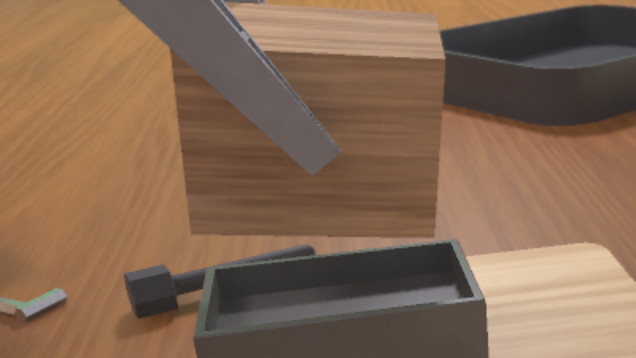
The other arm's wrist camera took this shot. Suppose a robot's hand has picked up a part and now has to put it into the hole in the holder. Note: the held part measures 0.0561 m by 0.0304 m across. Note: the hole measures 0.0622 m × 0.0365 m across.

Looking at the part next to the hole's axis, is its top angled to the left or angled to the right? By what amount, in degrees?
right, 5.6°

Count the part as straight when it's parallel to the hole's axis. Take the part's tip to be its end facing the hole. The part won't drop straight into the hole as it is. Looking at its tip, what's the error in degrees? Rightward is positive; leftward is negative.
-5.6°

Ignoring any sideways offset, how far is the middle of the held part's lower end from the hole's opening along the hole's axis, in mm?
18 mm

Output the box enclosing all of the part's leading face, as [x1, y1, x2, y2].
[190, 173, 434, 238]

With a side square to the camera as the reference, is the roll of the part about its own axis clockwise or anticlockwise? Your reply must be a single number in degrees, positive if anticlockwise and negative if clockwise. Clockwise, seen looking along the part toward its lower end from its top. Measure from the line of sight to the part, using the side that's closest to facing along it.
-2.4

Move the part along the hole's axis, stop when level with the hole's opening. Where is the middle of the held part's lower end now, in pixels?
(326, 270)

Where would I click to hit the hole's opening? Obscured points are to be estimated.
(338, 282)

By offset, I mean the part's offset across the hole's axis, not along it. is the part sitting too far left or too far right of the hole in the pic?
too far left

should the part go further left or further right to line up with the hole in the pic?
further right

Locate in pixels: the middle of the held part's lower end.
(317, 205)

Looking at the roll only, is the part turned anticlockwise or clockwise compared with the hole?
clockwise

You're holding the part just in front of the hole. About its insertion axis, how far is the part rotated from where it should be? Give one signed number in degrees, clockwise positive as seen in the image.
+4.3°

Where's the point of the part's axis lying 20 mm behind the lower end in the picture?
(315, 130)

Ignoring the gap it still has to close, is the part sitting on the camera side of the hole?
No

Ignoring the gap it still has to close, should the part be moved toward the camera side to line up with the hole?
Yes

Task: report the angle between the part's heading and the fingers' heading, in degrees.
42.1°

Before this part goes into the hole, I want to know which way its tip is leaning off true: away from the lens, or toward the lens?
Away from the lens
